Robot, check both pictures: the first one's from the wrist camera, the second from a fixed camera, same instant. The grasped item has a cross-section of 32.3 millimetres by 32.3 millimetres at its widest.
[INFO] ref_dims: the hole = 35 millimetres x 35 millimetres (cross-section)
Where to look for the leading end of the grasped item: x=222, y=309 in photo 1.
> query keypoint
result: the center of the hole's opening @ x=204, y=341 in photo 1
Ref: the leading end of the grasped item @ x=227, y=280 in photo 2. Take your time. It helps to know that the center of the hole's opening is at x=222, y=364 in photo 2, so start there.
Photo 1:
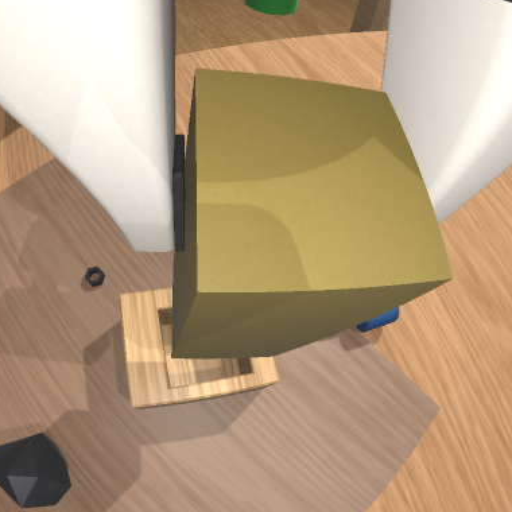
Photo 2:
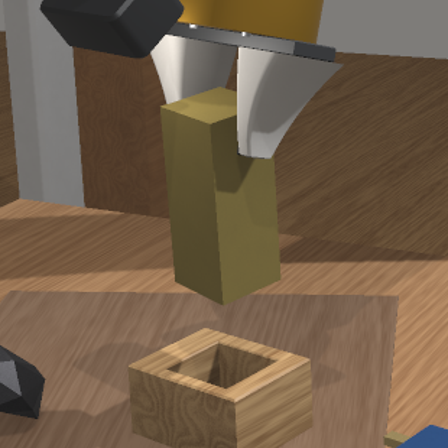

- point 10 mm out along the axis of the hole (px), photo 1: x=205, y=336
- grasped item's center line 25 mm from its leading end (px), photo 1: x=237, y=288
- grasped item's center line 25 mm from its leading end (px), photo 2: x=224, y=227
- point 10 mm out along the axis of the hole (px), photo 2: x=220, y=342
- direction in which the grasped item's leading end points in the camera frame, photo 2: [0.06, 0.94, 0.34]
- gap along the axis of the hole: 39.0 mm
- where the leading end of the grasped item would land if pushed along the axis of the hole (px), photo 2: x=232, y=364
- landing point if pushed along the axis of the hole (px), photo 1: x=213, y=335
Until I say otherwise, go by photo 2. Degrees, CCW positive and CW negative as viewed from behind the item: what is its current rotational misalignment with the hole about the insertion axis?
-9°
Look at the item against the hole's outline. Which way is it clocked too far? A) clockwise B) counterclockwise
A
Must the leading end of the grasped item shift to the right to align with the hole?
no
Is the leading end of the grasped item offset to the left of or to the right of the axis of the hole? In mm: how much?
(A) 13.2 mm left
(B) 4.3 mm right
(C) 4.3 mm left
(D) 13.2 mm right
B
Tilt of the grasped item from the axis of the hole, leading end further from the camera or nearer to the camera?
further
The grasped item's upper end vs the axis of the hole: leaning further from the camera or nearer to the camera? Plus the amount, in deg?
nearer, 6 deg
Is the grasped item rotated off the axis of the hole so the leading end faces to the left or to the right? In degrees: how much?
right, 1 deg
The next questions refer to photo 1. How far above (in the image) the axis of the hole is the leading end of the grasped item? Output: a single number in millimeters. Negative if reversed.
2.4
